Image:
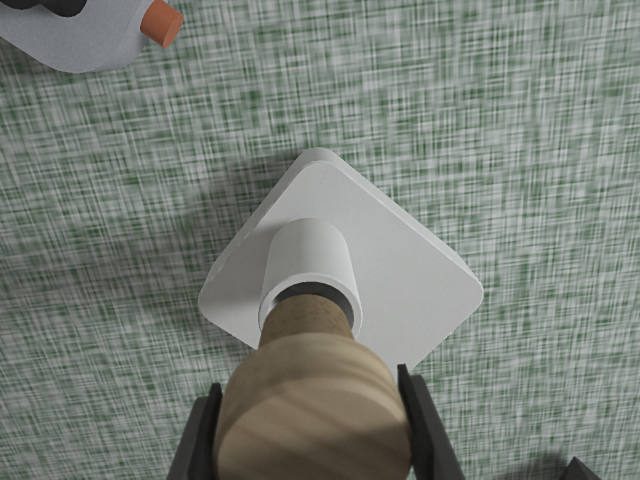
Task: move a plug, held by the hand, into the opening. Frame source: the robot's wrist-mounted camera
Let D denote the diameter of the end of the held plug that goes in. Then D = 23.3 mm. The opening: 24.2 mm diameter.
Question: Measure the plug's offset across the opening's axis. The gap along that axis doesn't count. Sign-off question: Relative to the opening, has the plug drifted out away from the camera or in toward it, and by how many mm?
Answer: In toward the camera, 6.8 mm
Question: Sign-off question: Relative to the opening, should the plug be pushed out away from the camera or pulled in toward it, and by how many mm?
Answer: Out away from the camera, 6.8 mm
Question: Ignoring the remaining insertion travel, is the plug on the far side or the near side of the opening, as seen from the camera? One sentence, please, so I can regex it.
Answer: It is on the near side.
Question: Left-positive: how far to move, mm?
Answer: -1.2 mm
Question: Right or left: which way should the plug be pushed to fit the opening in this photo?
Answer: It should be pushed to the right.
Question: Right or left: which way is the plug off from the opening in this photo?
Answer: It's off to the left.
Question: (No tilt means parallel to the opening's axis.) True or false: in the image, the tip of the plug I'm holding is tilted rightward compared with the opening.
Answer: False
